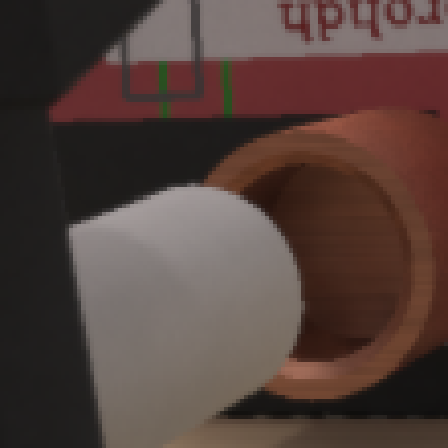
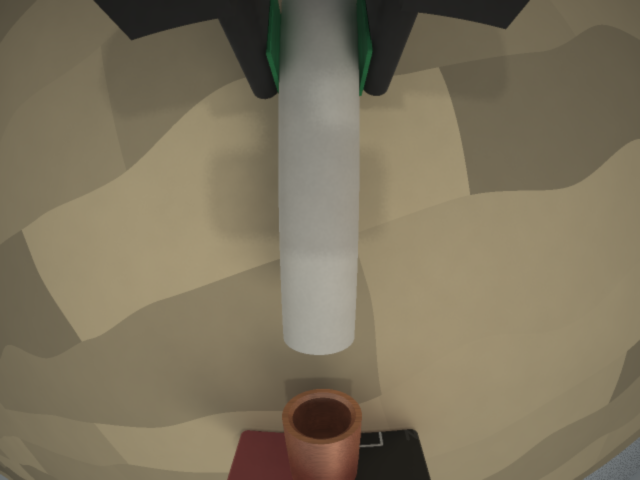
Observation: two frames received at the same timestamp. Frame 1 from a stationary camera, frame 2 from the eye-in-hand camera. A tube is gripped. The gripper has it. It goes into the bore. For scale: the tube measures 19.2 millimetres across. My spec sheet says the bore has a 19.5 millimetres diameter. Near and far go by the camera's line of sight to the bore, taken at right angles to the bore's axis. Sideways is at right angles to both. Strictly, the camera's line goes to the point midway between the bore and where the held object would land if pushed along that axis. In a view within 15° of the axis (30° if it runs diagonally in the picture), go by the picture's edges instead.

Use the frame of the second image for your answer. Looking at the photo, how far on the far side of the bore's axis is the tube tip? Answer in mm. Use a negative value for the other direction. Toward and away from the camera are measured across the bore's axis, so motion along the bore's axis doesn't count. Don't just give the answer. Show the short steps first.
The second image: tip at (318, 335), bore at (321, 414)
The first image: tip at (200, 294), bore at (305, 264)
Let g be the gap along the axis, d the offset away from the second image's camera, and s the offset to the right in the second image
s ≈ -0.1 mm
In the second image it looks 21.3 mm out along the axis: 0.68 g + 0.73 d = 21.3
In the first image it looks -1.0 mm across the axis (down is positive): 0.96 d - 0.29 s = -1.0
Solving: g = 32.5 mm, d = -1.1 mm
So: -1.1
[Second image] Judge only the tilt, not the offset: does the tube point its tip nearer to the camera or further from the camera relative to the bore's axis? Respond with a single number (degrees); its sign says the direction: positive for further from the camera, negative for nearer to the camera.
-2
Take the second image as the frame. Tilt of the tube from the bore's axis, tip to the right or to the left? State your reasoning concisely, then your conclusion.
Tip at (318, 335)
50 mm back along its center line: (318, 142)
If it were straight, that would be at (312, 141)
The difference has a component of 6.3 px to the right
At about 4.3 px/mm, that's 6.3 / 4.3 = 1.5 mm
Its tail end leans asin(1.5 / 50) = 2° that way, so its tip points to the left
So: left
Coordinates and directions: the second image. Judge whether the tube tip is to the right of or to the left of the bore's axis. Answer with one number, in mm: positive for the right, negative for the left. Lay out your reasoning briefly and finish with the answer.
Tip at (318, 335), bore at (321, 414)
Gap along the axis ≈ 32.3 mm
Pushed straight in, it lands at (321, 416)
Its miss has a component of 0.2 px to the left
Scale that way ≈ 3.07 px/mm
Offset = 0.2 / 3.07 = 0.1 mm
So: -0.1
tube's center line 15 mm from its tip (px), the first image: (139, 324)
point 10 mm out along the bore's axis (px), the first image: (275, 276)
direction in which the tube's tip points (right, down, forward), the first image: [0.38, 0.06, 0.92]
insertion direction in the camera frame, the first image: [0.36, 0.10, 0.93]
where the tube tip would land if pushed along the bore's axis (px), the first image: (304, 253)
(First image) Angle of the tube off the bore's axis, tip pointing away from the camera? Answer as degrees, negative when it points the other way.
-2
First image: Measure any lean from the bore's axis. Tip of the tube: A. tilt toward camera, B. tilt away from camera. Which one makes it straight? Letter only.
B
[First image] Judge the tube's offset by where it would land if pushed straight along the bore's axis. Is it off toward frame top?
Yes
